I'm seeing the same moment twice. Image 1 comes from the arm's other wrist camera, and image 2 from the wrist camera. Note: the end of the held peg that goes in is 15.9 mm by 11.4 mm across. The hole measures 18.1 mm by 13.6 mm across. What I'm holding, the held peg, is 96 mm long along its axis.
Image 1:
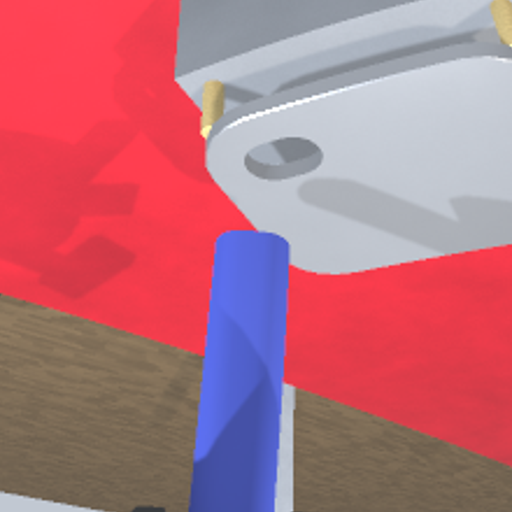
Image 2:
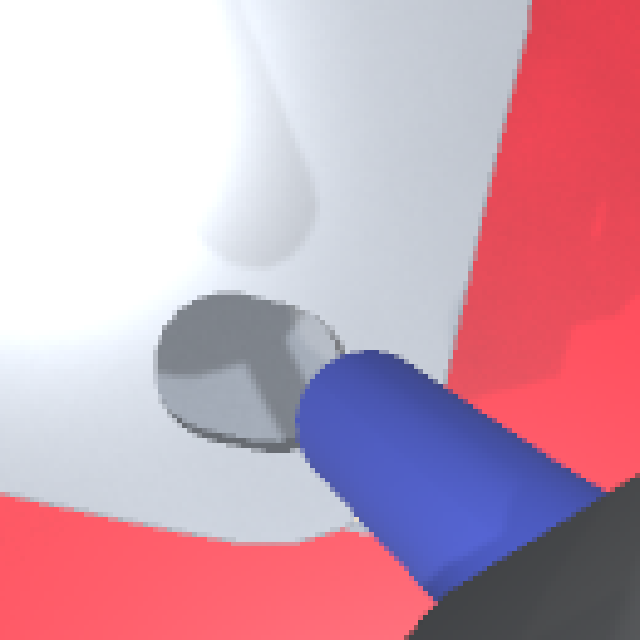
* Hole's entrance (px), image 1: (283,159)
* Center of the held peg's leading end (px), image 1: (252,245)
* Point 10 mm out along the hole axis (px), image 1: (284,193)
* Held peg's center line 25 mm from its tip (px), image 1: (245,349)
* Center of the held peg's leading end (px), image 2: (389,439)
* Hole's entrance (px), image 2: (252,373)
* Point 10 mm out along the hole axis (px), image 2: (270,393)
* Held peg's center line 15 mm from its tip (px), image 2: (448,490)
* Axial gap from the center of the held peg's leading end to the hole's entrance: 22 mm
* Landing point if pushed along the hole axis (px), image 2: (333,390)
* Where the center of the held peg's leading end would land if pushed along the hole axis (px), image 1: (253,168)

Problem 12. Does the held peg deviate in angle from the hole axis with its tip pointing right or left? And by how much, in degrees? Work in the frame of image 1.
3° right

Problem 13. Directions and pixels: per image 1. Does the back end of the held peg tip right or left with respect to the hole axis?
Left

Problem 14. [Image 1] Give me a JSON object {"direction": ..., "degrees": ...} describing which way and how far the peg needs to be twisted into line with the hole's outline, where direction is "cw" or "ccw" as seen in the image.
{"direction": "ccw", "degrees": 28}

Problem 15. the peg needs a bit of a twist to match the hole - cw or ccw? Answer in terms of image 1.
ccw

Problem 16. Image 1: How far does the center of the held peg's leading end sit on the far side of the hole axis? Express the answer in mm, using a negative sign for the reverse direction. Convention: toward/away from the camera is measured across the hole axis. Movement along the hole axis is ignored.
3

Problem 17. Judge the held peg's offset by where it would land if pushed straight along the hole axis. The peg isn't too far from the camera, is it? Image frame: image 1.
Yes, it is.
